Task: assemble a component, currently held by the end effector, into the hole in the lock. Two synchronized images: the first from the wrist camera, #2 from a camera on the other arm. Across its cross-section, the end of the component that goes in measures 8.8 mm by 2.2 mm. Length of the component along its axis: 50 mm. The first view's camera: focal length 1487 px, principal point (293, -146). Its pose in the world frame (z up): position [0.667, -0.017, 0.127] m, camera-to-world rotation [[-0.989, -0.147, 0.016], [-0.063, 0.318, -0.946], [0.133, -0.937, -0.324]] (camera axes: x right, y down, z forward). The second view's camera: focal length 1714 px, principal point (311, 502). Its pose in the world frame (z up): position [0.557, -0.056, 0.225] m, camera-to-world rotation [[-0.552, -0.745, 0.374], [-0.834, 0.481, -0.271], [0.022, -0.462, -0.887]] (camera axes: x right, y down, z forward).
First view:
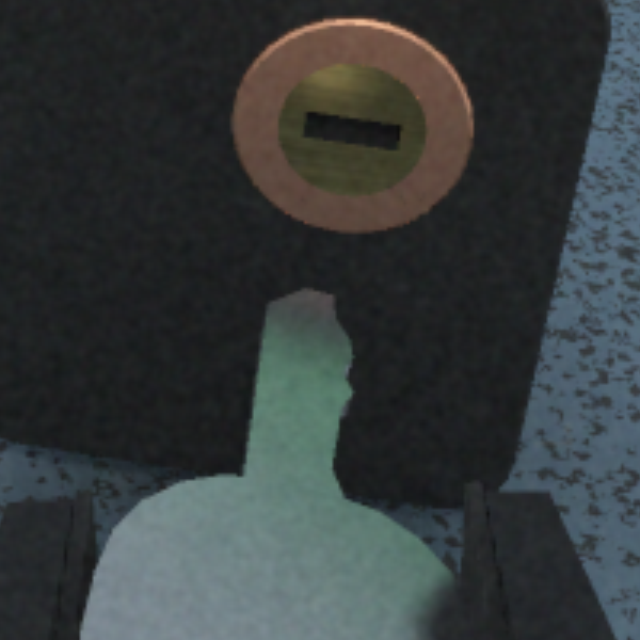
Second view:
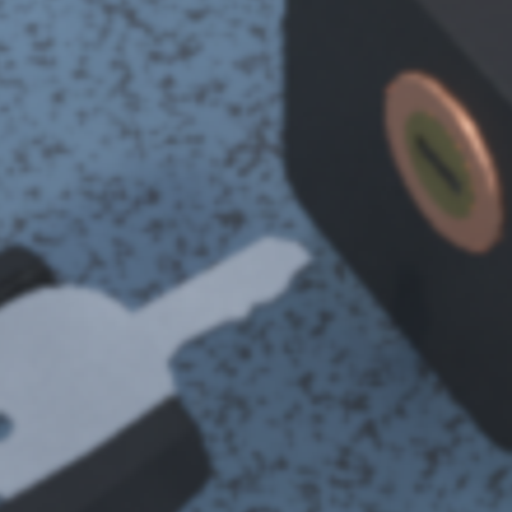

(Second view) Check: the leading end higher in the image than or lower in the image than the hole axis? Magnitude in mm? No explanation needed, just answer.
2.2 mm lower
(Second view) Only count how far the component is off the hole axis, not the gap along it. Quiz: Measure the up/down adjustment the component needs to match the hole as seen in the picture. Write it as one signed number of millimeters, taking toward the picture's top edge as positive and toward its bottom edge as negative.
+2.2 mm
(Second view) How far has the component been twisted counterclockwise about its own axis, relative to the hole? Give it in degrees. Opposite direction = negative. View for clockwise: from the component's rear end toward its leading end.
-5.7
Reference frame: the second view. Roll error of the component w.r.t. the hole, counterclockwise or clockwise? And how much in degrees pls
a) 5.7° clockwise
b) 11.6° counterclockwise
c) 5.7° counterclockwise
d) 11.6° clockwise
a
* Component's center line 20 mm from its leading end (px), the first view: (300, 475)
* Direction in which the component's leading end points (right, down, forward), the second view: [0.84, -0.51, 0.20]
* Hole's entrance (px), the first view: (352, 130)
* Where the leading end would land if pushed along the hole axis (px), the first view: (325, 189)
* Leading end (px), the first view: (316, 301)
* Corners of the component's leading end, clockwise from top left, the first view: (305, 288), (334, 295), (328, 314), (299, 307)
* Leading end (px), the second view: (305, 255)
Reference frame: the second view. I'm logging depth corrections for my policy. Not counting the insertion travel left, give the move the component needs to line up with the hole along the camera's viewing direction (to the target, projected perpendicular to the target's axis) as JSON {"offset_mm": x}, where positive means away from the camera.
{"offset_mm": -6.9}
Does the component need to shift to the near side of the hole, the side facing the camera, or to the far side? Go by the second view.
near
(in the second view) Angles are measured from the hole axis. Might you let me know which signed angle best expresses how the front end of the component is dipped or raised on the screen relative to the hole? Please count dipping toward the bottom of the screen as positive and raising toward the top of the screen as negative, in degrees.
-2.0°
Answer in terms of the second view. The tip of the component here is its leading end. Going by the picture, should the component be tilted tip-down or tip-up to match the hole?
tip-down
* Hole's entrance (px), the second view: (439, 165)
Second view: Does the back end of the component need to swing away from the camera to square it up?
No
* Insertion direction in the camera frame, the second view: [0.83, -0.48, 0.27]
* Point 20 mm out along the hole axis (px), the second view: (305, 235)
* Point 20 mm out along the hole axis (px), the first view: (346, 245)
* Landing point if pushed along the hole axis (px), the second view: (426, 191)
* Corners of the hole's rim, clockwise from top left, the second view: (418, 132), (462, 183), (460, 198), (416, 147)
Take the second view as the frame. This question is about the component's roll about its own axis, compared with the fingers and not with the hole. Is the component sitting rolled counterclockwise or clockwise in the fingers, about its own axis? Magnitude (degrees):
13.5° clockwise
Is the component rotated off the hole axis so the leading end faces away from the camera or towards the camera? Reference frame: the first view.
Towards
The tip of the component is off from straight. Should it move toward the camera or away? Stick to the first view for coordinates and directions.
away
